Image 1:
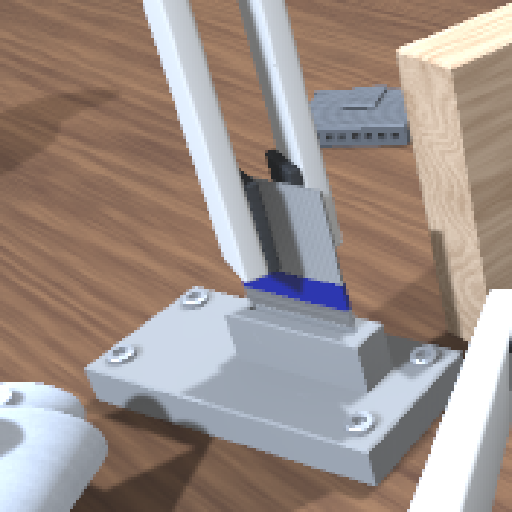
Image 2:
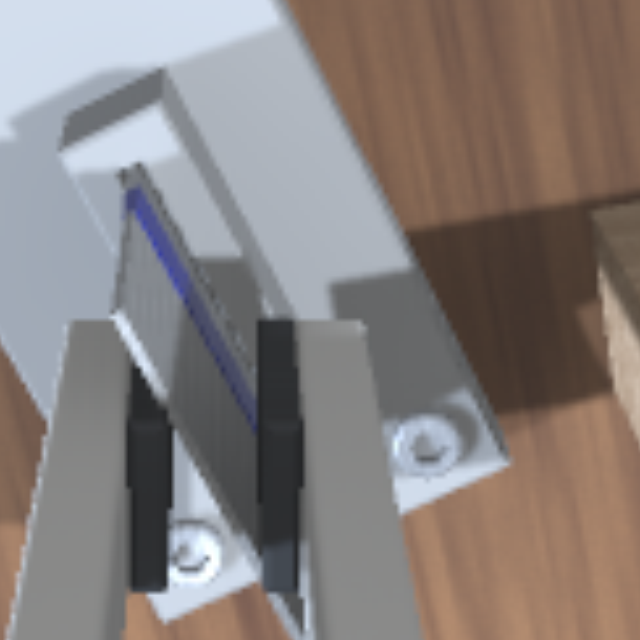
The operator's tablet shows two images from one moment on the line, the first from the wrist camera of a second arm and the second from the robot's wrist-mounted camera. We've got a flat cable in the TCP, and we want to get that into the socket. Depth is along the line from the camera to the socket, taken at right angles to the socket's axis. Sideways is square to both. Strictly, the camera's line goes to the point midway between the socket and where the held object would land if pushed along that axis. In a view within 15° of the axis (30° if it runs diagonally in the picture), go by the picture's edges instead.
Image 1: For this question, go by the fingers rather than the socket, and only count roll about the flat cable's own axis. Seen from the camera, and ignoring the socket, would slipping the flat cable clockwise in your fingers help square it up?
Yes
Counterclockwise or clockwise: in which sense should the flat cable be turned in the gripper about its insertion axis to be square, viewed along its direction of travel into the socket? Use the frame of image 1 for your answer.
Clockwise
